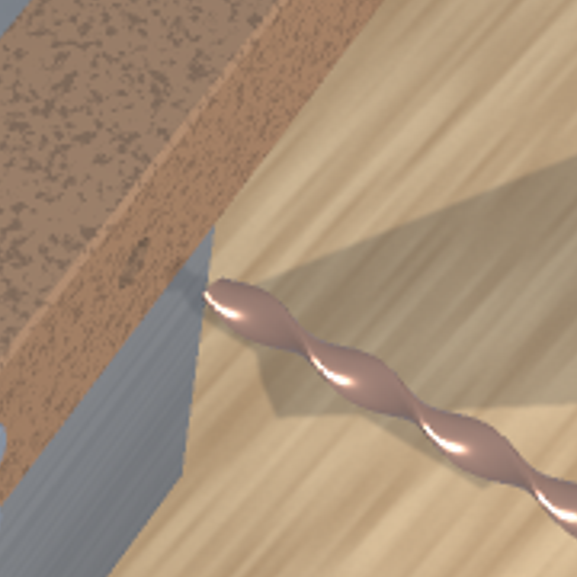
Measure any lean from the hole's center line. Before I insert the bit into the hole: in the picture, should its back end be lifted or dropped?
Lifted

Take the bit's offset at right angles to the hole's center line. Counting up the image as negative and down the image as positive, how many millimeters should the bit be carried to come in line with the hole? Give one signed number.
+1 mm

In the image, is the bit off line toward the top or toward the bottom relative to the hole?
Toward the top

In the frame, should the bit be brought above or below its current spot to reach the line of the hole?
Below
